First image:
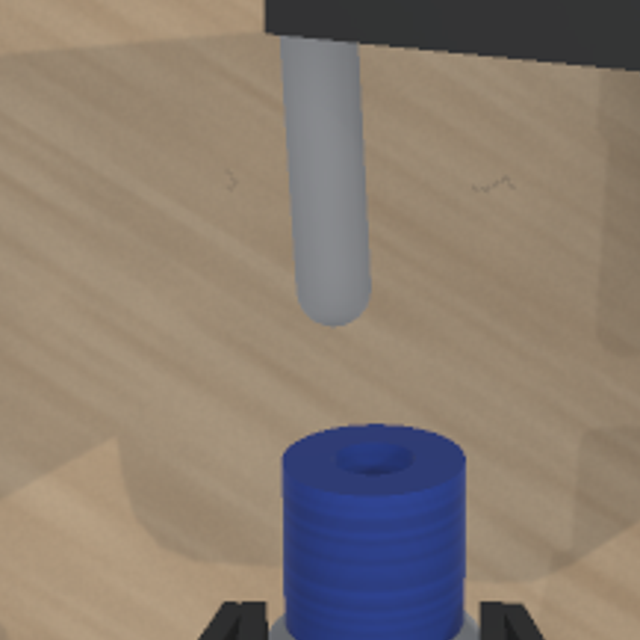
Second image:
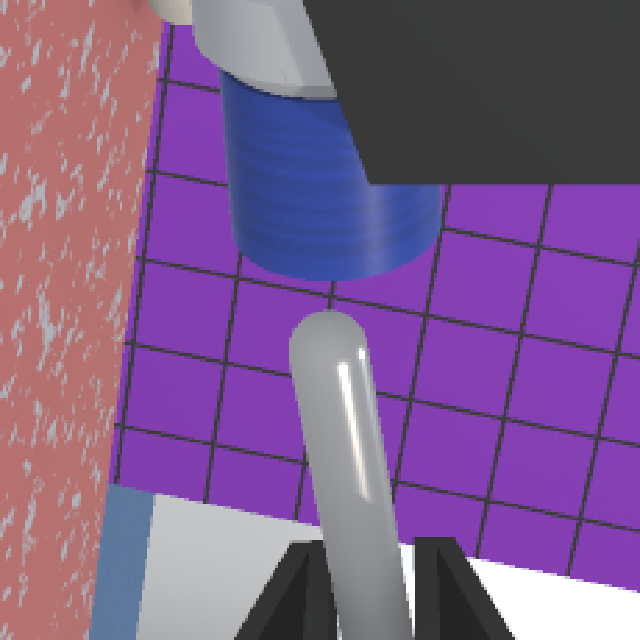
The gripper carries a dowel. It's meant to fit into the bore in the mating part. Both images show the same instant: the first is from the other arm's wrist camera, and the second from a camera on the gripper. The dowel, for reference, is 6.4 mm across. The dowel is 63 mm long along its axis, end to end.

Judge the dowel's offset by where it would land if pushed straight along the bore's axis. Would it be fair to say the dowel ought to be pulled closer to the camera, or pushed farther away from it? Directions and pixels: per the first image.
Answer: pulled

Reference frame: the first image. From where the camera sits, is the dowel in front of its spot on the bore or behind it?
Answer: behind

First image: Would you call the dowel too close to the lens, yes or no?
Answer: No

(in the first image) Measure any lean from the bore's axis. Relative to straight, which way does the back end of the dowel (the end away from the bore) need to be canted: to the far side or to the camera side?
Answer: Far side

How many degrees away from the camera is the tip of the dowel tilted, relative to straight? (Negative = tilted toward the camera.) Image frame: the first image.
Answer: 5°

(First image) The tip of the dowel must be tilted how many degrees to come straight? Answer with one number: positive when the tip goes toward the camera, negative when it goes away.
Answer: +5°

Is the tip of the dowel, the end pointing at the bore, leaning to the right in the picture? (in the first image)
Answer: Yes

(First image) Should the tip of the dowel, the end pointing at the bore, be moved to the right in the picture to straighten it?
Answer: No

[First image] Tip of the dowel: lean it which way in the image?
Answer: Left

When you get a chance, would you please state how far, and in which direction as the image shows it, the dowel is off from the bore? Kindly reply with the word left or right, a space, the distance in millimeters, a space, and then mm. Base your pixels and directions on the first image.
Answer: left 3.1 mm

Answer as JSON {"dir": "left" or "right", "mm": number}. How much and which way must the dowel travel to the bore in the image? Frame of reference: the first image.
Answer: {"dir": "right", "mm": 3.1}
